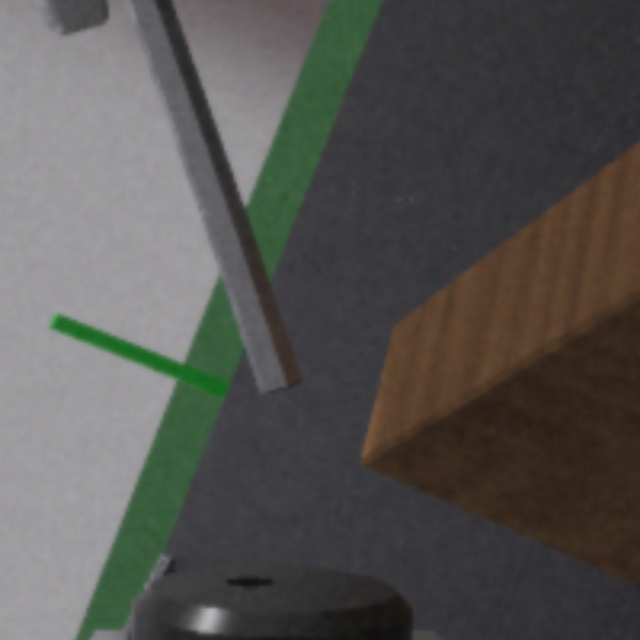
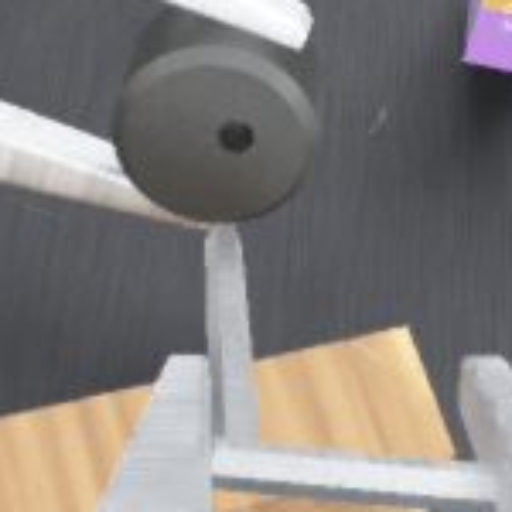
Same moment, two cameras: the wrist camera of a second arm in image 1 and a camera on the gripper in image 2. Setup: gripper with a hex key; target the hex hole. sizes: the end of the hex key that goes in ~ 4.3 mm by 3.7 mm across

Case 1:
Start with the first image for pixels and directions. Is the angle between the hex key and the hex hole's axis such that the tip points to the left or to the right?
Right

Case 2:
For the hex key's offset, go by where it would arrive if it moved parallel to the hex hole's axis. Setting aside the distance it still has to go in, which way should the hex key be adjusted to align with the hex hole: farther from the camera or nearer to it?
Nearer

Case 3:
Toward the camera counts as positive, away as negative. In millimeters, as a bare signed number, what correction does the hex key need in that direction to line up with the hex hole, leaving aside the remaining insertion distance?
1.2

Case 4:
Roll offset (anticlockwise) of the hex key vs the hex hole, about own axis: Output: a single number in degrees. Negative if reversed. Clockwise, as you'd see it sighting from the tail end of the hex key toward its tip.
10.2

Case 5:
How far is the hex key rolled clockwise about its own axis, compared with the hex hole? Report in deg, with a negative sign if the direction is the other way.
-10.2
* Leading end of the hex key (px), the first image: (282, 388)
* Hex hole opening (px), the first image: (249, 582)
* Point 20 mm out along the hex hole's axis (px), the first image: (252, 373)
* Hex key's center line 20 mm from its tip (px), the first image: (214, 188)
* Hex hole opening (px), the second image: (235, 137)
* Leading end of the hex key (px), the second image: (223, 240)
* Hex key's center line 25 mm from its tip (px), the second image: (227, 312)
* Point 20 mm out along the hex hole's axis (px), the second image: (221, 226)
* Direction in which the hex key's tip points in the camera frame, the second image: [-0.01, -0.35, 0.93]
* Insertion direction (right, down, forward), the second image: [0.10, -0.62, 0.78]
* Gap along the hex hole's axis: 18.5 mm
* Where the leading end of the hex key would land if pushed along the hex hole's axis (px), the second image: (236, 157)
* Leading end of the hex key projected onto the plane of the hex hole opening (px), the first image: (278, 580)
